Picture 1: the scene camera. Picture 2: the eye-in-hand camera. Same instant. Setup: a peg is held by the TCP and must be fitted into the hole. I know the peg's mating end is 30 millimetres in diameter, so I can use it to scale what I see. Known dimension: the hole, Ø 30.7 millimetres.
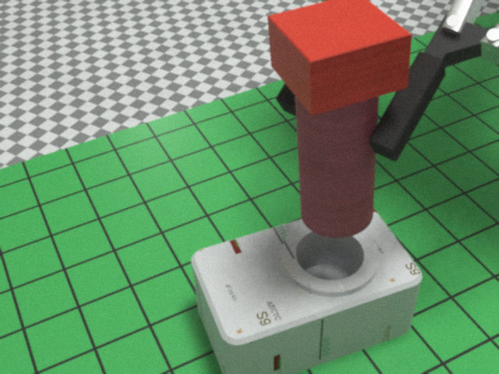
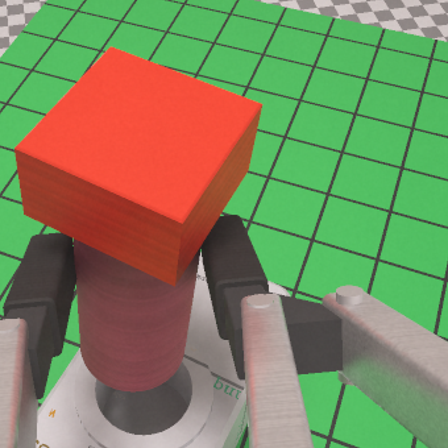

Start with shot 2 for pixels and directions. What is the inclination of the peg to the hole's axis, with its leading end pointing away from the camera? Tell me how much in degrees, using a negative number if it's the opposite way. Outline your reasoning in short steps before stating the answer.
Leading end at (132, 343)
50 mm back along its center line: (137, 236)
If it were straight, that would be at (124, 238)
The difference has a component of 0.9 px away from the camera
At about 3.45 px/mm, that's 0.9 / 3.45 = 0.3 mm
Its tail end leans asin(0.3 / 50) = 0° that way
So: 0
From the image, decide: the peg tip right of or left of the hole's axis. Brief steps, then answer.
Leading end at (132, 343), hole at (143, 387)
Gap along the axis ≈ 28.0 mm
Pushed straight in, it lands at (136, 386)
Its miss has a component of 7.4 px left
Scale that way ≈ 3.17 px/mm
Offset = 7.4 / 3.17 = 2.3 mm
So: Left
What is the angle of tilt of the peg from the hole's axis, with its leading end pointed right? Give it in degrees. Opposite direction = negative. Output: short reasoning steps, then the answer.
Leading end at (132, 343)
50 mm back along its center line: (137, 236)
If it were straight, that would be at (124, 238)
The difference has a component of 13.5 px right
At about 4.3 px/mm, that's 13.5 / 4.3 = 3.1 mm
Its tail end leans asin(3.1 / 50) = 4° that way, so its leading end points left
So: -4
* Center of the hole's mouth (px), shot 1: (329, 253)
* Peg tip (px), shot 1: (336, 212)
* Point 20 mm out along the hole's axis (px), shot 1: (332, 222)
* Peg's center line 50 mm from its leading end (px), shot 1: (336, 113)
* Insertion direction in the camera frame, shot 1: [0.03, 0.73, 0.68]
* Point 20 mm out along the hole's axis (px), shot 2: (141, 358)
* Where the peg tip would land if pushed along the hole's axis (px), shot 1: (333, 256)
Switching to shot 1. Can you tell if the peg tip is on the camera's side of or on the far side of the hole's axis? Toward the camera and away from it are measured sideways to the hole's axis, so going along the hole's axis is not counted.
Camera's side
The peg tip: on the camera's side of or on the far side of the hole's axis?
Camera's side
